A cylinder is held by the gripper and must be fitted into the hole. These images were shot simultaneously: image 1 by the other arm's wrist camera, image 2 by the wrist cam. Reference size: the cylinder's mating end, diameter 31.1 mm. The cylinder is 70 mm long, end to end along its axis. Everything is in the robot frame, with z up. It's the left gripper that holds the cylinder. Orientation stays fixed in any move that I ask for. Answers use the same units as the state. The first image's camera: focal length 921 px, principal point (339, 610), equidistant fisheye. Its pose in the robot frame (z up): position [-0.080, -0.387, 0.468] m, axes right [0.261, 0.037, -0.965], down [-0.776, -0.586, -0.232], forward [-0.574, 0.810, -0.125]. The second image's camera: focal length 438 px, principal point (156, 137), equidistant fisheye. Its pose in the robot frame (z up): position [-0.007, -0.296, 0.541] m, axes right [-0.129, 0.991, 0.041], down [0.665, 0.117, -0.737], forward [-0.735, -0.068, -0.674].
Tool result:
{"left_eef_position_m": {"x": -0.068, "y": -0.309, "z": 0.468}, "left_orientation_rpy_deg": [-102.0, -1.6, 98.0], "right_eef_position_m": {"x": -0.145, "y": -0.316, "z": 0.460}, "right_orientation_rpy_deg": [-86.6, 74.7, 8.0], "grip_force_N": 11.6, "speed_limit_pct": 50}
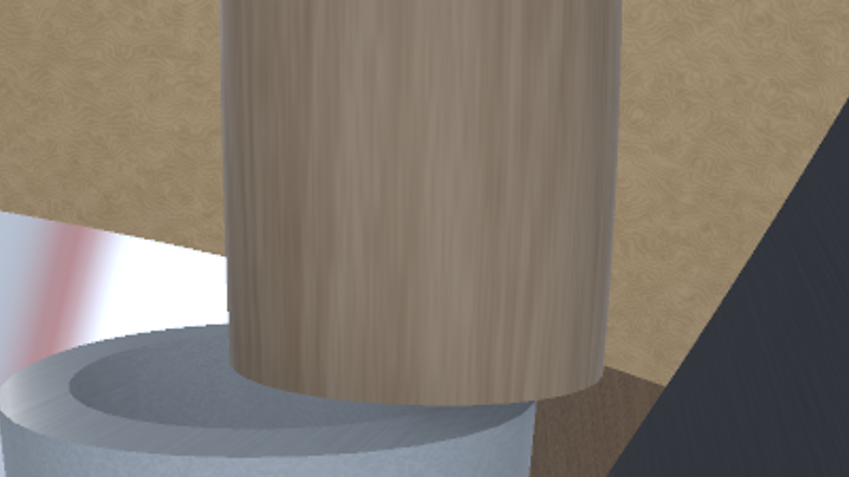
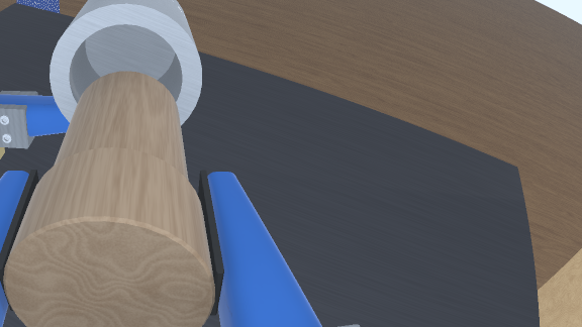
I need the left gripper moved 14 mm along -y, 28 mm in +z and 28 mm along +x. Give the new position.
{"x": -0.040, "y": -0.323, "z": 0.496}
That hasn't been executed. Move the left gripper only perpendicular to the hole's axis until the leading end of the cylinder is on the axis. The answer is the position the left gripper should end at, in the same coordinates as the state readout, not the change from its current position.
{"x": -0.071, "y": -0.310, "z": 0.480}
